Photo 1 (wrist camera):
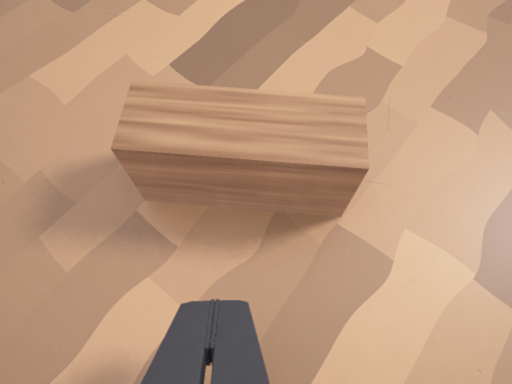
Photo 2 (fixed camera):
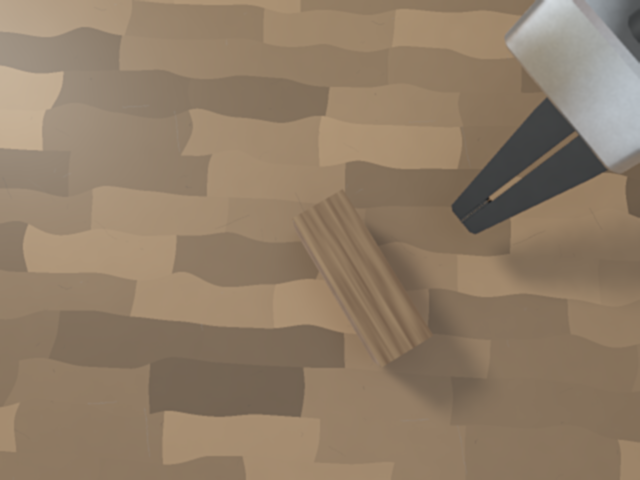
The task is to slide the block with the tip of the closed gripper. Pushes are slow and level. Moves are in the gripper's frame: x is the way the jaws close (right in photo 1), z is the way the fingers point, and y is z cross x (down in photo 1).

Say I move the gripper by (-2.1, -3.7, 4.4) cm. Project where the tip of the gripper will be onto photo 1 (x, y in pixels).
(157, 129)

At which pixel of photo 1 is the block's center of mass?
(244, 154)

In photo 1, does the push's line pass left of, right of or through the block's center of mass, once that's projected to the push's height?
Left of it

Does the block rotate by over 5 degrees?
Yes

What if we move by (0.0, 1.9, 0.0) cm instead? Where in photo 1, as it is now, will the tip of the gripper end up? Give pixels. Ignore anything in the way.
(219, 360)

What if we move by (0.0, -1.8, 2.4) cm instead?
(218, 205)

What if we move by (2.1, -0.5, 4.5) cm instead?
(280, 210)

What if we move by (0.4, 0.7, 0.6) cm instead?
(234, 312)
